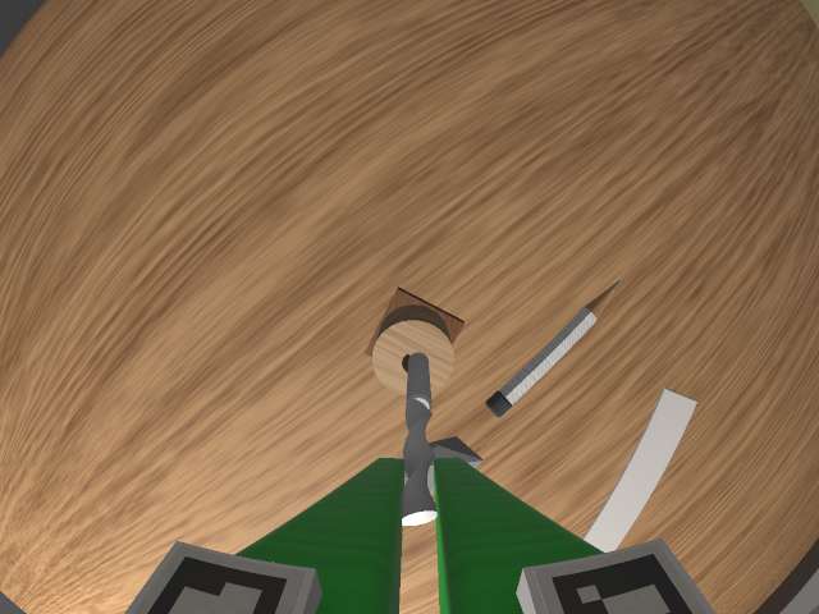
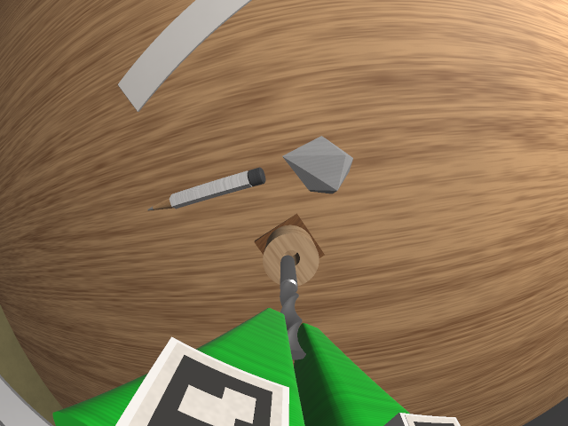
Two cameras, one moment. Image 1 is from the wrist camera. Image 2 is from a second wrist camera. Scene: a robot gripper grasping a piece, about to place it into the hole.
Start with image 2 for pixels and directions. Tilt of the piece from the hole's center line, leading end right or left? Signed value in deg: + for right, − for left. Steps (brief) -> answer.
Leading end at [287, 261]
50 mm back along its center line: [289, 301]
If it were straight, that would be at [289, 301]
The difference has a component of 0.0 px right
At about 2.58 px/mm, that's 0.0 / 2.58 = 0.0 mm
Its rear end leans asin(0.0 / 50) = 0° that way
=> 0

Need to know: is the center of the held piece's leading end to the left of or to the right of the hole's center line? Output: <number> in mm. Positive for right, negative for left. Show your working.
Leading end at [287, 261], hole at [291, 258]
Gap along the axis ≈ 2.2 mm
Pushed straight in, it lands at [287, 260]
Its miss has a component of 4.1 px left
Scale that way ≈ 1.73 px/mm
Offset = 4.1 / 1.73 = 2.4 mm
=> -2.4
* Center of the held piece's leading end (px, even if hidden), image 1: [418, 361]
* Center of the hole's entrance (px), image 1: [414, 363]
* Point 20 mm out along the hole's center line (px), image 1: [414, 384]
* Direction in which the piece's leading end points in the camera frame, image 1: [0.02, -0.23, 0.97]
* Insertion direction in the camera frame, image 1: [0.02, -0.23, 0.97]
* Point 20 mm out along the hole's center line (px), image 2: [292, 270]
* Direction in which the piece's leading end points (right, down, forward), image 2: [0.00, -0.13, 0.99]
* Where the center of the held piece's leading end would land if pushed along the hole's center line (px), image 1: [418, 359]

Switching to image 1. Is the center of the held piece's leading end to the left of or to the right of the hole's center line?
Right

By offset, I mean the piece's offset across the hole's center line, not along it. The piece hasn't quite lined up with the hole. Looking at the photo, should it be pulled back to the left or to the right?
It should be pulled back to the left.
